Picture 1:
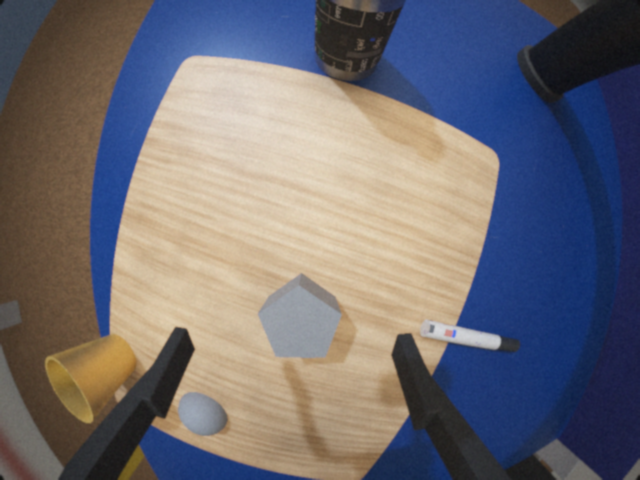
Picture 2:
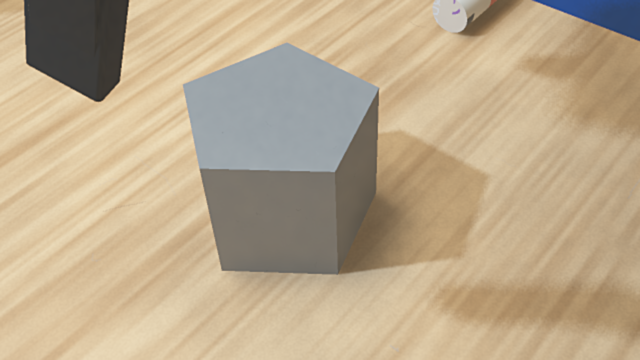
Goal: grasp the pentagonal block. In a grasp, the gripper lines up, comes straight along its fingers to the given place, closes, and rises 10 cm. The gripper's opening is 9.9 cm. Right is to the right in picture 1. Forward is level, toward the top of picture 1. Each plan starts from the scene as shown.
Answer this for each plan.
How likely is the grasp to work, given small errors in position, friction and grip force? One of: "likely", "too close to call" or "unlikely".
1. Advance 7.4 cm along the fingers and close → unlikely
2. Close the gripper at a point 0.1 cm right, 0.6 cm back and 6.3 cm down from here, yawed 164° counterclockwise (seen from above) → likely
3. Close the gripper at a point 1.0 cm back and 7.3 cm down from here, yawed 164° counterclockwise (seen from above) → likely
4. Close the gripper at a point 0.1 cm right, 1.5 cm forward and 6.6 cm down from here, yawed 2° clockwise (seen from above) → unlikely
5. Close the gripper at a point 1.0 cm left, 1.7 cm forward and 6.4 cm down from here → unlikely
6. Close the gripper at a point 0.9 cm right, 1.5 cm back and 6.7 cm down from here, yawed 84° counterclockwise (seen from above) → likely
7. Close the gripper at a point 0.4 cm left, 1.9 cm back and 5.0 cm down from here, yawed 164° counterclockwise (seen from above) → too close to call
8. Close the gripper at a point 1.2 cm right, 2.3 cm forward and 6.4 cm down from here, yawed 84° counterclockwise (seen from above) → unlikely
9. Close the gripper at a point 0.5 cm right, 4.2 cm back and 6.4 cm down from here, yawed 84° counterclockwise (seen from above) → unlikely
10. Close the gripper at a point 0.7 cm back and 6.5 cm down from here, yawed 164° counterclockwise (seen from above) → likely
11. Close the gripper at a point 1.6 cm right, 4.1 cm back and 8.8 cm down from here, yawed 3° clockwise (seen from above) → unlikely
